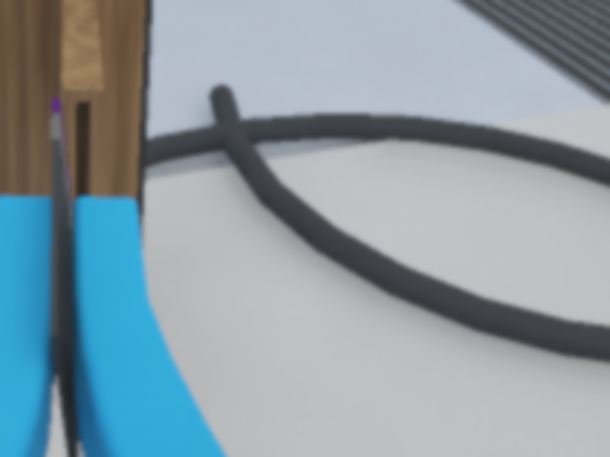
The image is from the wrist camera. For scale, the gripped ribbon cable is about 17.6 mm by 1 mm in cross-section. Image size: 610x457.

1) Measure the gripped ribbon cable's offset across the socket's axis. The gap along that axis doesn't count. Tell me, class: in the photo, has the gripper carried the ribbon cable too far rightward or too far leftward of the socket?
It has carried it too far leftward.

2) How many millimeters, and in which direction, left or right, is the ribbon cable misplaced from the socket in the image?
2.1 mm, left

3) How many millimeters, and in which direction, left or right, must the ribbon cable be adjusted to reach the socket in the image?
2.1 mm, right

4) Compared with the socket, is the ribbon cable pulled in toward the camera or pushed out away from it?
Pulled in

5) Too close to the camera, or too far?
Too close.

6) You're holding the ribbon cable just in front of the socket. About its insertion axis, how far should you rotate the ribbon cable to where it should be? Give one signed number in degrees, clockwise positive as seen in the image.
+7°

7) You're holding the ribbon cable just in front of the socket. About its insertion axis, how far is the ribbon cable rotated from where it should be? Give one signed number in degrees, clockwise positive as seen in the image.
-7°

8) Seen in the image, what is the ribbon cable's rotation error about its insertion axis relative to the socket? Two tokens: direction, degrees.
anticlockwise 7

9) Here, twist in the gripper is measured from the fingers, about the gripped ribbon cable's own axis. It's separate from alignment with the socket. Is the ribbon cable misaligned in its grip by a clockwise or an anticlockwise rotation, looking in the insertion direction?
Anticlockwise

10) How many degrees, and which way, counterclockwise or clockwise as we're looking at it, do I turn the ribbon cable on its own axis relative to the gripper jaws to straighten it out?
7 degrees clockwise

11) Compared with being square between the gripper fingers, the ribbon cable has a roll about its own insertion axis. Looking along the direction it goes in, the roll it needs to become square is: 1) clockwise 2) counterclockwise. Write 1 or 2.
1
